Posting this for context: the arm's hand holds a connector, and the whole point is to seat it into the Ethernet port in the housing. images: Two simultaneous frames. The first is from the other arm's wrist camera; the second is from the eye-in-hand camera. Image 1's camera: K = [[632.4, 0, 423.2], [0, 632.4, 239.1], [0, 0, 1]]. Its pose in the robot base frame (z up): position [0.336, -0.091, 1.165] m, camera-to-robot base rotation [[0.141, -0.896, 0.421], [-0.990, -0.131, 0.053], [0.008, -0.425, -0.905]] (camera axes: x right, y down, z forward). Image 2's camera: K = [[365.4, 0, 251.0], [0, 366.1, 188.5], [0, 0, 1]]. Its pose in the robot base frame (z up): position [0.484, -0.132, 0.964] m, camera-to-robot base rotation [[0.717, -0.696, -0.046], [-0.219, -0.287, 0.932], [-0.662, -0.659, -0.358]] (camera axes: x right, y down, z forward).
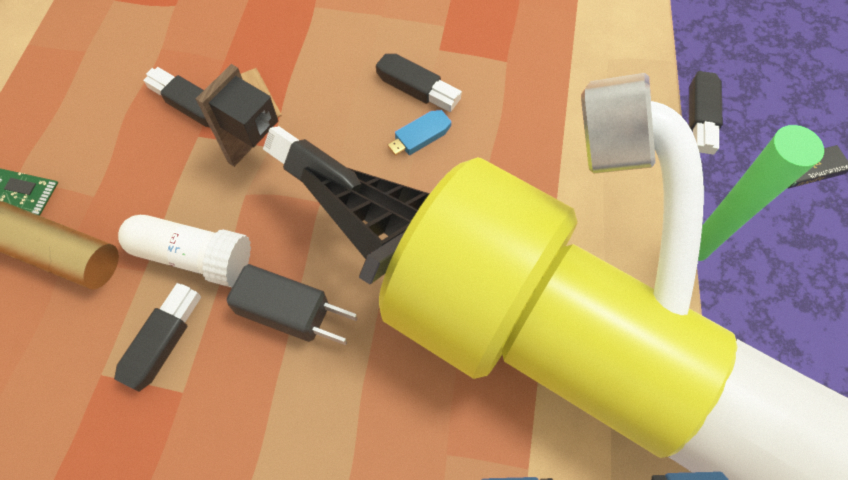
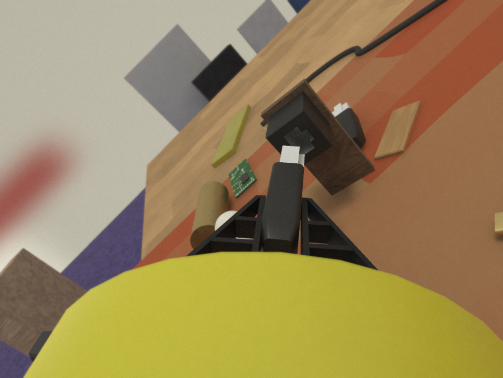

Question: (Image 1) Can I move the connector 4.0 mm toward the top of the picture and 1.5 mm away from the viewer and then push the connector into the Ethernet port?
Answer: No. Swing the connector's back end 3.1 degrees toward the top of the picture, pivoting on its tip. Turn it 41.5 degrees anticlockwise, as seen from its back end. Then make that move, and guide it straight in.
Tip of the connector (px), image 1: [270, 137]
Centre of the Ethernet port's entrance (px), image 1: [262, 122]
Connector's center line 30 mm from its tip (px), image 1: [317, 170]
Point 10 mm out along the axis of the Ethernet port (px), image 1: [278, 132]
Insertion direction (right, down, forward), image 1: [-0.83, -0.51, 0.23]
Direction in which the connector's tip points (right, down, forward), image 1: [-0.80, -0.55, 0.25]
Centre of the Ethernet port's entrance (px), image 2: [299, 142]
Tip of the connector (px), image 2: [290, 158]
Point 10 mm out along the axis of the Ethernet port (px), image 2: [298, 153]
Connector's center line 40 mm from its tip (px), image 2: [281, 226]
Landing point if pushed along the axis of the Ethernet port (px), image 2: [290, 148]
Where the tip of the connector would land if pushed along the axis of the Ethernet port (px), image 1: [256, 128]
